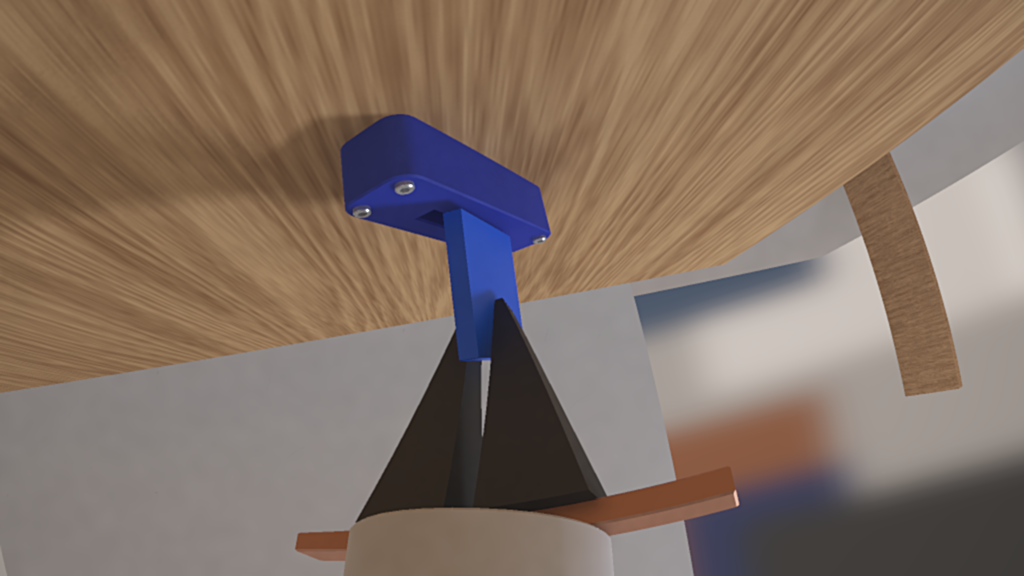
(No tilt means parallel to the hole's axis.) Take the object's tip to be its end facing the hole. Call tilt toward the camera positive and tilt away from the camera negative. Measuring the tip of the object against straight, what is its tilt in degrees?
+3°
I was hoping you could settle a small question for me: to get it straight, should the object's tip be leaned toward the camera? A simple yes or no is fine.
No
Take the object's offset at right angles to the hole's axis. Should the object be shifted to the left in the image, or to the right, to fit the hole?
It should be shifted to the left.
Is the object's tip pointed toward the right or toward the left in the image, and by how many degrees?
Toward the right, 4°
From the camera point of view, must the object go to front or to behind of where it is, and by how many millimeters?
To behind, 4.3 mm
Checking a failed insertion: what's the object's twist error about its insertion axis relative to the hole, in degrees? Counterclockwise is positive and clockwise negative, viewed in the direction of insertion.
-9°
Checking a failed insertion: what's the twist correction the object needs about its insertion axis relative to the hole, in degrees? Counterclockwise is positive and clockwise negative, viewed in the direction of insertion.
9°
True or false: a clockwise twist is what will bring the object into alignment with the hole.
False
